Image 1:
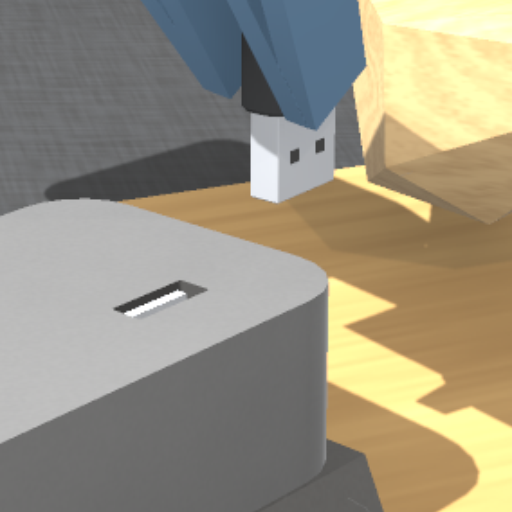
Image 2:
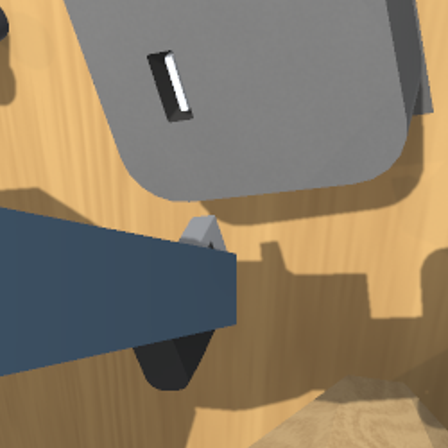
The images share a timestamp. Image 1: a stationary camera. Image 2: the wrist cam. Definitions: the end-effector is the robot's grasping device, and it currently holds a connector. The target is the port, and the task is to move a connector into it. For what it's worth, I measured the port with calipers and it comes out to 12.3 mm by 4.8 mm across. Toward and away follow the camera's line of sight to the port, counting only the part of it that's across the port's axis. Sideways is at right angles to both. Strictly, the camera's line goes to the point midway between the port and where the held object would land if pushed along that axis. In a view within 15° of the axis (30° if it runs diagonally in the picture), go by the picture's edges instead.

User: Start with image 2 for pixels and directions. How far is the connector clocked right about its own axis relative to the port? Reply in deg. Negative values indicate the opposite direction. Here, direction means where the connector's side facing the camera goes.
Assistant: -2
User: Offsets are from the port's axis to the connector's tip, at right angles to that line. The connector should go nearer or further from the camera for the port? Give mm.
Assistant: Nearer, 18.2 mm.
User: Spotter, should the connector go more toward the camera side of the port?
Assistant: Yes
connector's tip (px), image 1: (292, 188)
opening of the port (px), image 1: (160, 299)
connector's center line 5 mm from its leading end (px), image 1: (293, 152)
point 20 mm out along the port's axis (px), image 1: (157, 144)
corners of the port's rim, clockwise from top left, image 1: (111, 309), (180, 279), (209, 289), (140, 319)
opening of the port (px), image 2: (170, 87)
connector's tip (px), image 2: (213, 244)
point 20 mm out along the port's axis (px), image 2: (128, 142)
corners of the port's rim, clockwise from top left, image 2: (146, 54), (172, 49), (194, 118), (168, 122)
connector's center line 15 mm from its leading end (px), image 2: (187, 295)
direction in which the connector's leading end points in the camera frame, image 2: [0.31, -0.57, 0.76]
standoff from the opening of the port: 6.5 mm
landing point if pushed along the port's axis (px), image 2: (223, 224)
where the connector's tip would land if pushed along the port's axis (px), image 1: (292, 235)
